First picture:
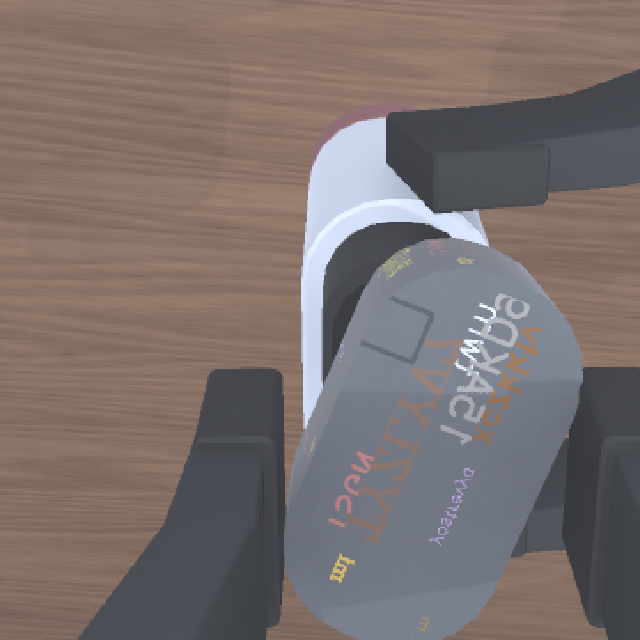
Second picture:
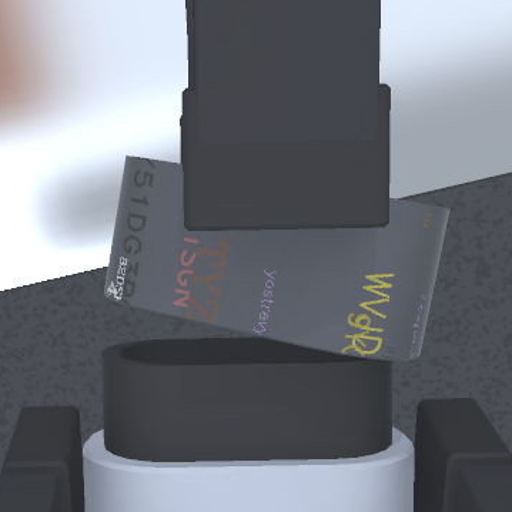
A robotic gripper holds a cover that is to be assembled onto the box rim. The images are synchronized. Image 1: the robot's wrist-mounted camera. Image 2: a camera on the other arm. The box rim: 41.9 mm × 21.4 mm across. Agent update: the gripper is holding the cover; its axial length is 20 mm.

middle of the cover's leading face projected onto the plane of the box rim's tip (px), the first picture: (417, 391)
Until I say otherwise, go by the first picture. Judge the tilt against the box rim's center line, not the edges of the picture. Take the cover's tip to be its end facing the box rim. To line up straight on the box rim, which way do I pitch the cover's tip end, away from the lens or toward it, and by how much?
Toward the lens, 11°
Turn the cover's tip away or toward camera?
toward
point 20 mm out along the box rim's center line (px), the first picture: (410, 484)
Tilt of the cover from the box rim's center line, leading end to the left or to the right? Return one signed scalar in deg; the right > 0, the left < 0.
-1
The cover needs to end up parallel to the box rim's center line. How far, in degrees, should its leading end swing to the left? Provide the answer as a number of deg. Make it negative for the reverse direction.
-1
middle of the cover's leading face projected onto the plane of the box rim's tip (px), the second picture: (257, 352)
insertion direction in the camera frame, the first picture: [0.01, -0.35, 0.94]
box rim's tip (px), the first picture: (402, 402)
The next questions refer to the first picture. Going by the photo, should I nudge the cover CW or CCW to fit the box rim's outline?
Nudge it 22° CCW.
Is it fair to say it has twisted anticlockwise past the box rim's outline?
No
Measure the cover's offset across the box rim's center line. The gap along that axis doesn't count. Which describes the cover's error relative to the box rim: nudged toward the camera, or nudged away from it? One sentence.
It's nudged toward the camera.
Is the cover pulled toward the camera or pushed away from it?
pulled
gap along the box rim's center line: 4 mm
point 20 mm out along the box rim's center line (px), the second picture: (244, 211)
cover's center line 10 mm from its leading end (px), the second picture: (269, 253)
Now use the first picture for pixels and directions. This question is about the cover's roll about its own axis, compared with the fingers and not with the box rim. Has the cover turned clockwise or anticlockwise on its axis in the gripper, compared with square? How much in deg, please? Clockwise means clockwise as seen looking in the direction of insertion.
clockwise, 22°
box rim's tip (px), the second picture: (245, 349)
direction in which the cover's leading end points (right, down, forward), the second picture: [-0.17, 0.98, 0.12]
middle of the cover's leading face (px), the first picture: (419, 407)
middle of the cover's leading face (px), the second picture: (257, 322)
